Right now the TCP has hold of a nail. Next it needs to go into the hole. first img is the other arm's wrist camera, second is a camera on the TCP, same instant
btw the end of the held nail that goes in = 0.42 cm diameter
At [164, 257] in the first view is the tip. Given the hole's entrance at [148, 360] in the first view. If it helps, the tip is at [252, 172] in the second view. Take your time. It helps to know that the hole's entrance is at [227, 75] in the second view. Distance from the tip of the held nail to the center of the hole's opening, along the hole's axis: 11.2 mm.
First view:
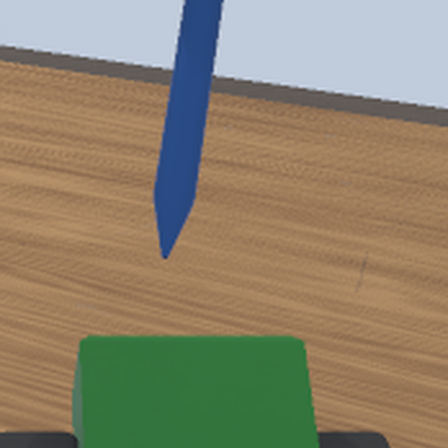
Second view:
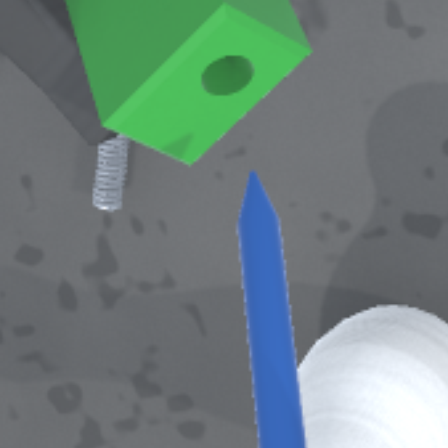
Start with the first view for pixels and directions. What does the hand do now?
Swing the nail's rear end 12° left, pivoting on its tip. Shift the nail 2 mm left and 2 mm towards the camera. Then slide it straight in.
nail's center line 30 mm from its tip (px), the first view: [203, 1]
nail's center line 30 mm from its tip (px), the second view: [282, 447]
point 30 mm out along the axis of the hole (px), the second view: [314, 298]
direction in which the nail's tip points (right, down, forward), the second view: [0.00, -0.80, 0.61]
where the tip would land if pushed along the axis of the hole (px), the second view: [223, 96]
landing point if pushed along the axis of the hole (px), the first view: [173, 367]
